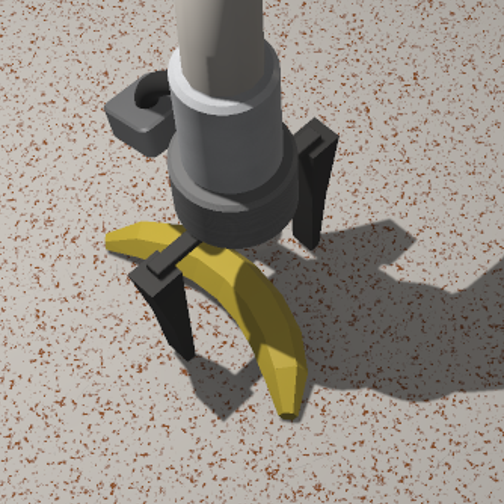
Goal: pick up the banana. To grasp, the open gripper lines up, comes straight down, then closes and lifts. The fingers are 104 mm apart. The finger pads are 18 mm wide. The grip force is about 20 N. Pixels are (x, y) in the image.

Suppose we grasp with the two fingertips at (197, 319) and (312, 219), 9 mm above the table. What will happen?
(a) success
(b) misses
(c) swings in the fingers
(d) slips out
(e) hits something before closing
a
